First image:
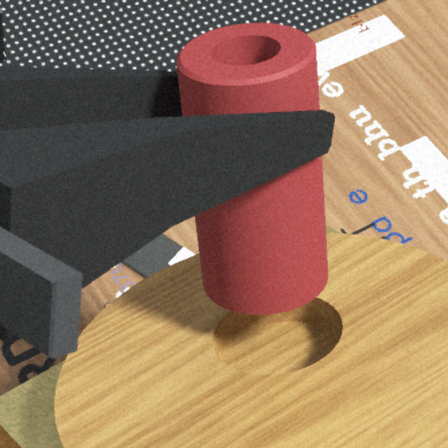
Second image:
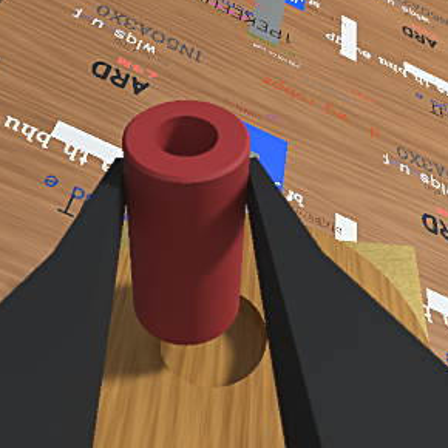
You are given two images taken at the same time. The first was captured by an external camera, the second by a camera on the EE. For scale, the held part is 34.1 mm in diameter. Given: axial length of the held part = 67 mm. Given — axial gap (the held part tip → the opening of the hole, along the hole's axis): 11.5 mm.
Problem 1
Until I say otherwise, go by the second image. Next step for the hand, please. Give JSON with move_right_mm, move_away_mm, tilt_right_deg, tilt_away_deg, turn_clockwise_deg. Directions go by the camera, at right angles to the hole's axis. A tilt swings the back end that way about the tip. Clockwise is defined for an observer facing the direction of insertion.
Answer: {"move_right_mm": 7.7, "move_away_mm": -6.2, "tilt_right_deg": -3, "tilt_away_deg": -4, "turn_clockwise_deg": 0}
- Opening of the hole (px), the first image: [277, 332]
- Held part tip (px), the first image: [265, 277]
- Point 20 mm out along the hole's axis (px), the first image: [266, 272]
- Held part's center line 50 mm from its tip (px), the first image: [251, 113]
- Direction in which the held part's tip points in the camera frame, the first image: [0.13, 0.82, 0.56]
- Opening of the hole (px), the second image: [212, 334]
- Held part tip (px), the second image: [186, 298]
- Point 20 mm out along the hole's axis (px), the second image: [210, 298]
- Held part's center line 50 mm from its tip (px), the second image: [186, 183]
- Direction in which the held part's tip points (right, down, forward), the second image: [0.00, 0.82, 0.57]
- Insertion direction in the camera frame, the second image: [0.04, 0.78, 0.62]
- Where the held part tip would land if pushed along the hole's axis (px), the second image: [187, 318]
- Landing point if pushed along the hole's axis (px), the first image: [271, 310]
